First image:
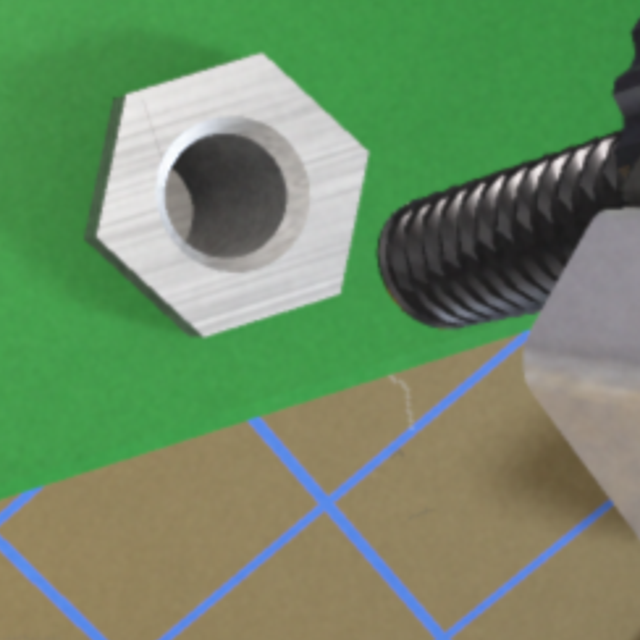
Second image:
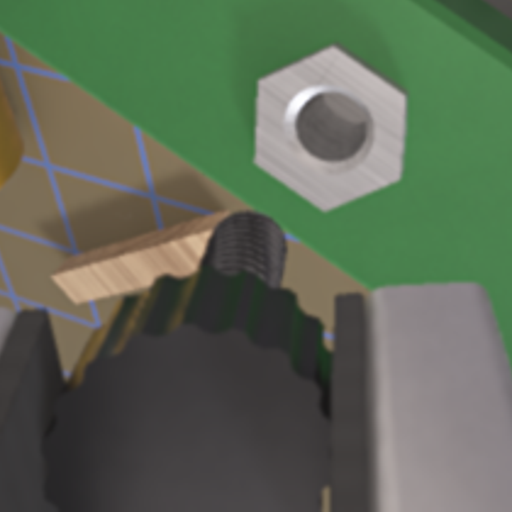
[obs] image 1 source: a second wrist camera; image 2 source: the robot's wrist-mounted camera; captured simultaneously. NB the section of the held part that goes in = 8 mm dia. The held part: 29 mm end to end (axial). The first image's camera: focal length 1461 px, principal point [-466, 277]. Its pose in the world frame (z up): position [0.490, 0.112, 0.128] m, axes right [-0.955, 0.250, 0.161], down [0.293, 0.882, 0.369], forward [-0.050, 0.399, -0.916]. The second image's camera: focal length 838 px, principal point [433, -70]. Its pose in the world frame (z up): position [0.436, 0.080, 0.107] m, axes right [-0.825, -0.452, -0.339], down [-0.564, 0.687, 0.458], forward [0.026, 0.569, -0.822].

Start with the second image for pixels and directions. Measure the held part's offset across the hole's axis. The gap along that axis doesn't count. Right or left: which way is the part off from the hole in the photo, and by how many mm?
Left, 3.6 mm
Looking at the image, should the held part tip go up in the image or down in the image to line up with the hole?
up
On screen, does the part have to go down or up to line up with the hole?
Up
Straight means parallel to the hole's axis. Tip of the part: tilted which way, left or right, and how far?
12° to the left
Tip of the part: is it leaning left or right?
Left.
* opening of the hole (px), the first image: [233, 194]
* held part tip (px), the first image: [433, 264]
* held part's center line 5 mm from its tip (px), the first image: [502, 245]
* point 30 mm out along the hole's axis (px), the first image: [538, 137]
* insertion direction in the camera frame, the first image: [-0.04, 0.04, 1.00]
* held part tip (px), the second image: [247, 245]
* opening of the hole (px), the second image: [329, 130]
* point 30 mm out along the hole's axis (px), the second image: [245, 255]
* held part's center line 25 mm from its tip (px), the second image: [201, 420]
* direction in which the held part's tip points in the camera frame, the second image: [-0.09, -0.12, 0.99]
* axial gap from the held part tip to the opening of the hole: 19.3 mm
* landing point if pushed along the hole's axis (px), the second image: [300, 168]
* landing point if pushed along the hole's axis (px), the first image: [256, 277]
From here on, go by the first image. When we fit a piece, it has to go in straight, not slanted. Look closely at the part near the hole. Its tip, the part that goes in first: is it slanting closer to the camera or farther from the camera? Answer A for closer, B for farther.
A
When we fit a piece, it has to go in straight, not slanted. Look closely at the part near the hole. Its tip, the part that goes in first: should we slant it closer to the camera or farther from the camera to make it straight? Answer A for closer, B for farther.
B
